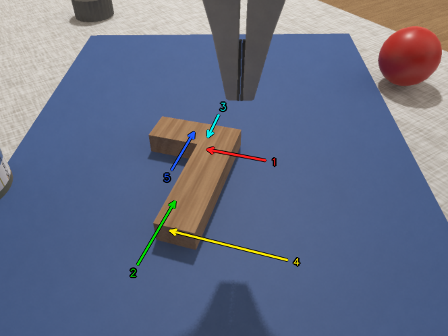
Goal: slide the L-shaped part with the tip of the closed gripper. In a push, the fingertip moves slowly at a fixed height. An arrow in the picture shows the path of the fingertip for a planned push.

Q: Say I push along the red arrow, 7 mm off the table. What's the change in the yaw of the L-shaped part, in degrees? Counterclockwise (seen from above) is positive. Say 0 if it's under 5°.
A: 24
